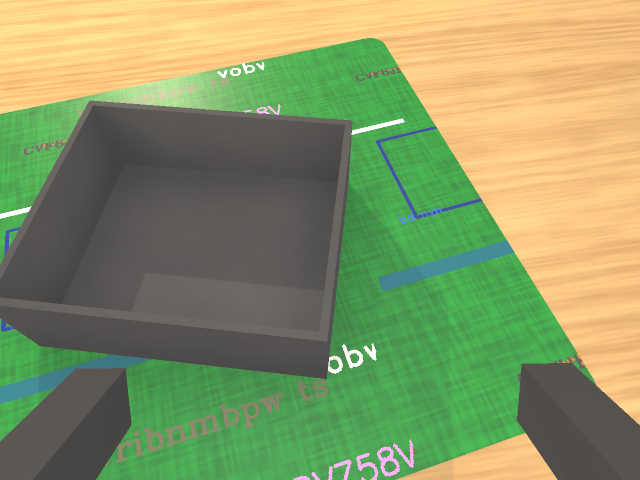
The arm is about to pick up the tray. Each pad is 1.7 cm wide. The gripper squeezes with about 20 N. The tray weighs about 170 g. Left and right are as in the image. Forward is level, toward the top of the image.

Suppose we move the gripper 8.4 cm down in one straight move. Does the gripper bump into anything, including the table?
No

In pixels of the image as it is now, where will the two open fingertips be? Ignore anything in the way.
(197, 447) and (451, 444)

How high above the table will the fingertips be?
3.6 cm

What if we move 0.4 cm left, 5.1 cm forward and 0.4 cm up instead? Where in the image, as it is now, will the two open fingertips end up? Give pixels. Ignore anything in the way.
(146, 232) and (475, 228)

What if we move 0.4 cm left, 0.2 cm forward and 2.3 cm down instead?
(144, 408) and (481, 404)

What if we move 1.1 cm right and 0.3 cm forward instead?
(169, 385) and (553, 381)

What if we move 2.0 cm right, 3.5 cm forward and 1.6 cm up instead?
(204, 257) and (579, 252)

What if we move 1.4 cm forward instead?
(140, 345) and (507, 341)
